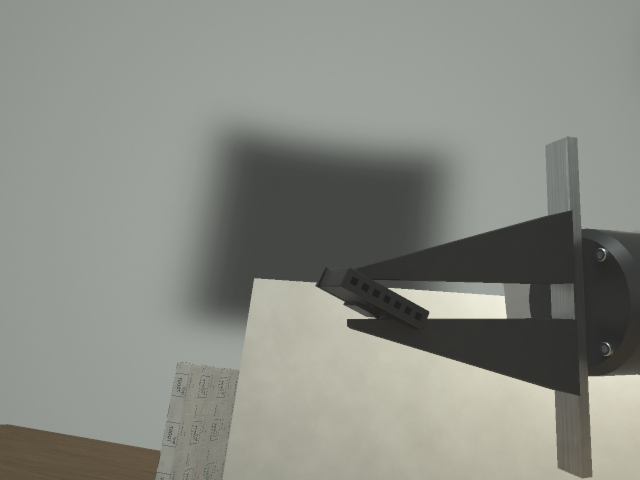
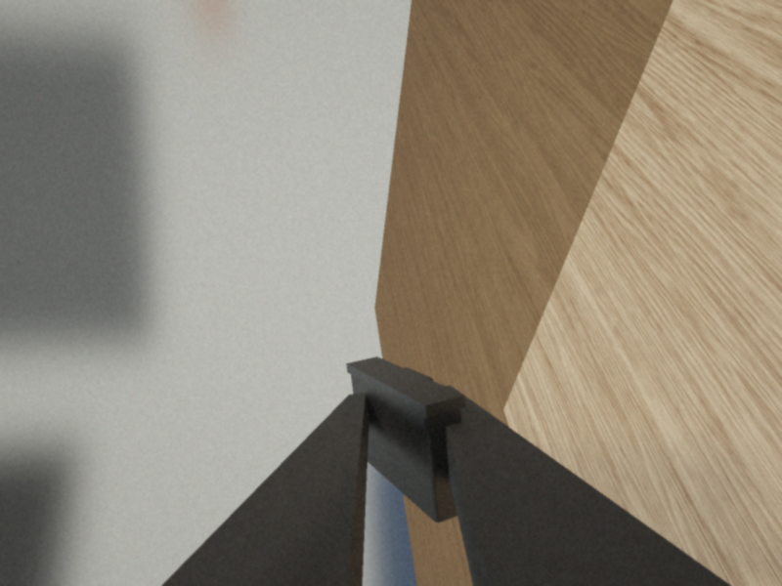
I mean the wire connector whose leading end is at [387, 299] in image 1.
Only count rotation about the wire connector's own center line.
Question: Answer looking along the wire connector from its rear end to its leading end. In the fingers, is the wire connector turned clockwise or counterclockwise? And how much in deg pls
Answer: 25° counterclockwise
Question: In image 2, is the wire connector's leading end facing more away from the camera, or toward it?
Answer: away
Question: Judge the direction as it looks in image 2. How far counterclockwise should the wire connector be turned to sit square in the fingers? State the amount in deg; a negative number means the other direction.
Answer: -25
